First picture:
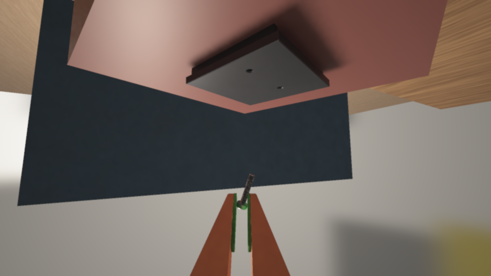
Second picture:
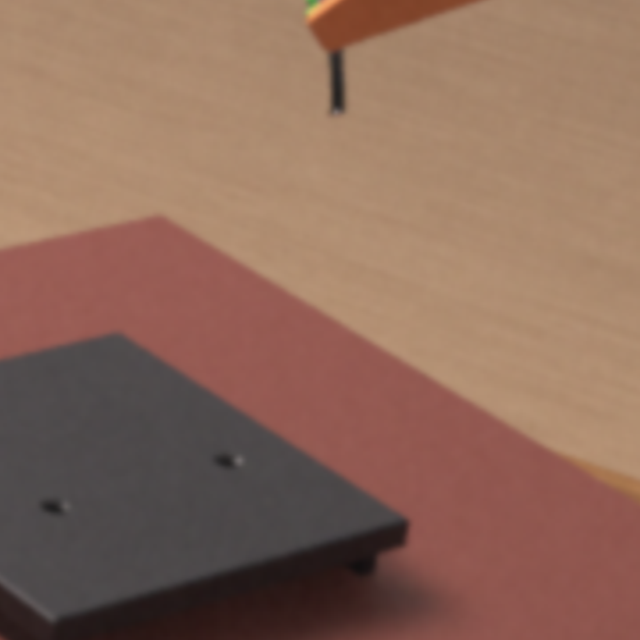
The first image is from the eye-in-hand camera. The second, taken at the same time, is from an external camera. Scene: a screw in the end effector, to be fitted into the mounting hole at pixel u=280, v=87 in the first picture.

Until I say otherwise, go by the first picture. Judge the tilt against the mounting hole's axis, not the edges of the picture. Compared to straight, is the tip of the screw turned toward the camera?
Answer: Yes
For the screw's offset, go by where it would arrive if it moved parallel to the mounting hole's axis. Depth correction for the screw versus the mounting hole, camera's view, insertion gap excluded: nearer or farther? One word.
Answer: farther
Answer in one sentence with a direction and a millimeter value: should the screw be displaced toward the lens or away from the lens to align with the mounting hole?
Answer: It should be displaced 36 mm away from the lens.
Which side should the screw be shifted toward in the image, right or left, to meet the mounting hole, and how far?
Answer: Right, 17 mm
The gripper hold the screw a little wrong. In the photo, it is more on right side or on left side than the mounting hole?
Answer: Left side
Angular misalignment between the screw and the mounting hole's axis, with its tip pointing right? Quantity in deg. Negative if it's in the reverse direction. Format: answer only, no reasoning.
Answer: 19
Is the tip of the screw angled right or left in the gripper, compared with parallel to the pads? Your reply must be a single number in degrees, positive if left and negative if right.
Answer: -18
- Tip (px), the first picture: (252, 174)
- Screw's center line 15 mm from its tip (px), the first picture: (242, 202)
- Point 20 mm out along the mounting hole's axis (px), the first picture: (280, 115)
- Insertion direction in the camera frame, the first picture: [0.00, -0.99, 0.11]
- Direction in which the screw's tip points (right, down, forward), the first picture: [0.32, -0.95, -0.05]
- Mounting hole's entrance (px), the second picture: (55, 506)
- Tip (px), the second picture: (337, 114)
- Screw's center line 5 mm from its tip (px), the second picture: (337, 79)
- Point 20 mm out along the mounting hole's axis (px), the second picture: (70, 387)
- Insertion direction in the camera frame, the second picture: [-0.08, 0.82, 0.56]
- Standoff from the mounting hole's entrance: 59 mm
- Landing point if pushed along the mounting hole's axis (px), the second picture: (276, 469)
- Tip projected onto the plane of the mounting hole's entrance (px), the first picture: (251, 64)
